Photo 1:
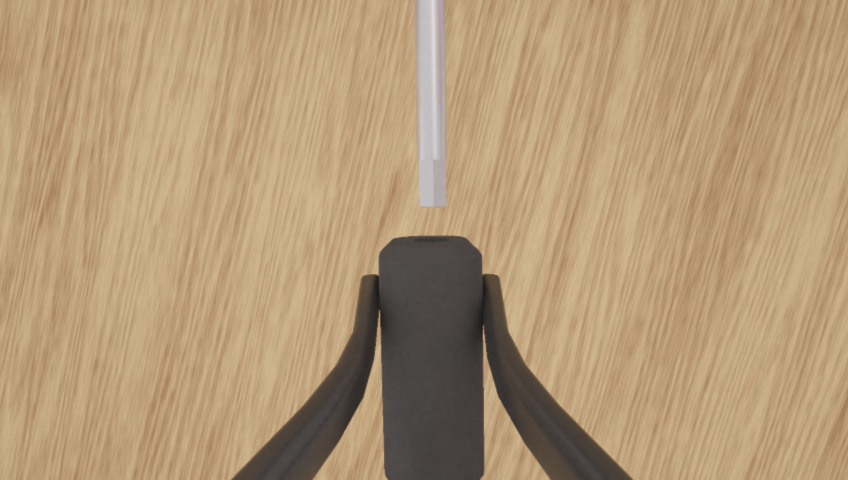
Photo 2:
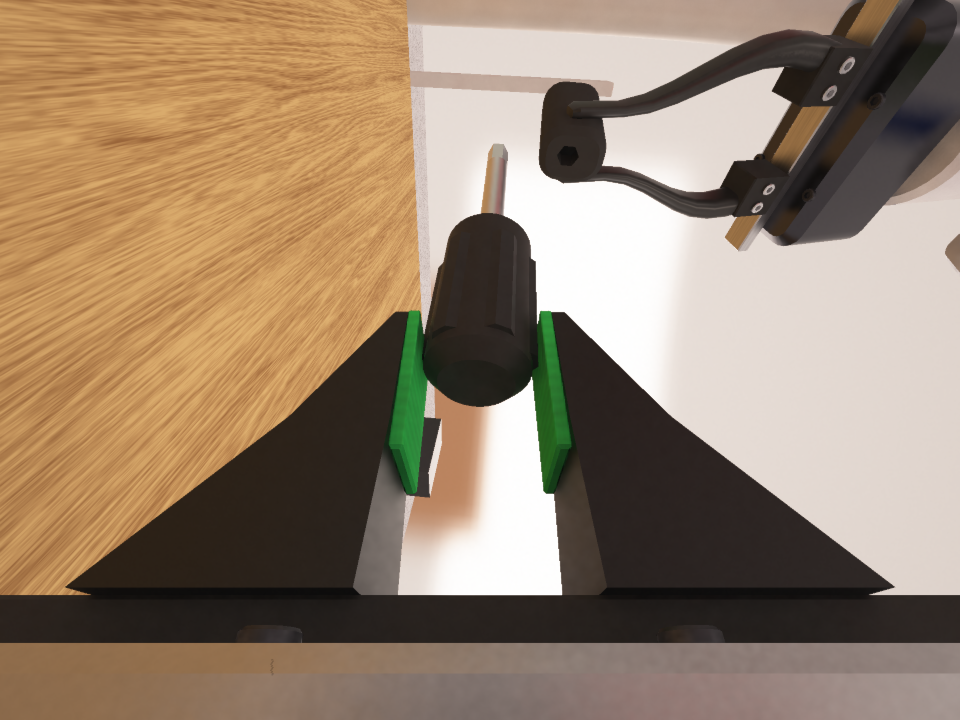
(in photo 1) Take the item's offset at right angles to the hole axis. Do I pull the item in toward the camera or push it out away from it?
Pull it in toward the camera, 22 mm.

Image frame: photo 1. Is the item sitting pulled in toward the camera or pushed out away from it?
Pushed out away from the camera, 22 mm.

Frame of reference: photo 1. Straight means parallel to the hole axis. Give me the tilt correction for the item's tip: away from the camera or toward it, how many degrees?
Toward the camera, 2.9°

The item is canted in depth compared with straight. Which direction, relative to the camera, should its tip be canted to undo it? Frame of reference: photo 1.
Toward the camera
